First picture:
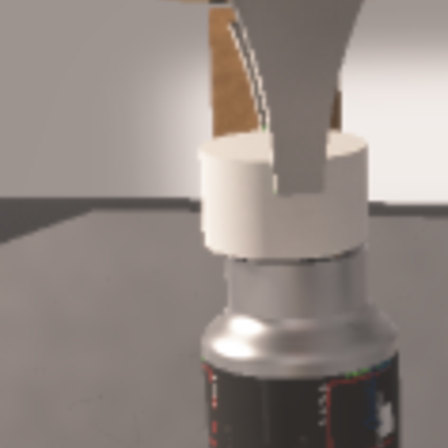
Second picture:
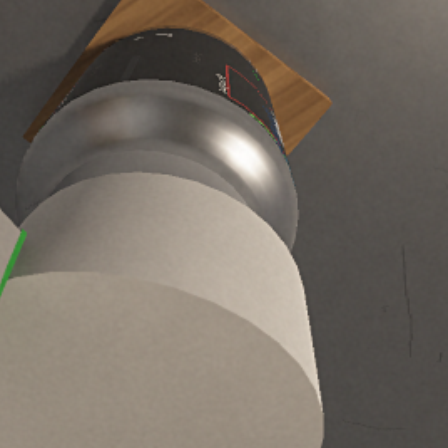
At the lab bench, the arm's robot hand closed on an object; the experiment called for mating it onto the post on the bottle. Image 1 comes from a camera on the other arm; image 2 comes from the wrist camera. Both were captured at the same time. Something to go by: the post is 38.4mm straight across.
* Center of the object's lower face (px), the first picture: (286, 236)
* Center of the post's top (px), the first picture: (296, 245)
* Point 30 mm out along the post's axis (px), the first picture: (293, 134)
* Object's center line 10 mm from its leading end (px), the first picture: (285, 200)
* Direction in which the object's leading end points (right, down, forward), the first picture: [0.00, 0.95, 0.32]
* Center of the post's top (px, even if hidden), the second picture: (137, 305)
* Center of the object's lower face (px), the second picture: (150, 309)
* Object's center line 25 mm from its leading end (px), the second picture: (116, 433)
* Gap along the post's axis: 0.3 cm
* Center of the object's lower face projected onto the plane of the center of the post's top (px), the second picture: (152, 298)
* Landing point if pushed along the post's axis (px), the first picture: (286, 246)

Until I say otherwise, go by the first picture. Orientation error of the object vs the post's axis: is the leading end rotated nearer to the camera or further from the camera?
Further

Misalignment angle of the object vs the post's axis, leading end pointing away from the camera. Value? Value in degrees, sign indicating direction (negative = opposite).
5

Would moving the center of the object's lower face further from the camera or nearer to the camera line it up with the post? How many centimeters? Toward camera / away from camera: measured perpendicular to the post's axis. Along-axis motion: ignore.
0.0 cm
